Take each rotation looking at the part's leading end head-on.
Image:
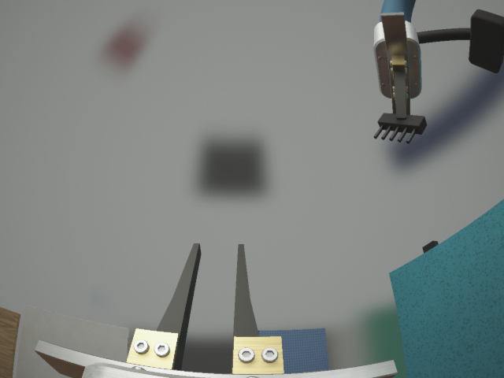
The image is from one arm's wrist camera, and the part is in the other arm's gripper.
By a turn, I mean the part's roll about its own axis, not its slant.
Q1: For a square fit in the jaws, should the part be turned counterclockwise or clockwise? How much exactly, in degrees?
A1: clockwise, 19 deg
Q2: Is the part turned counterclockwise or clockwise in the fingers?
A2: counterclockwise
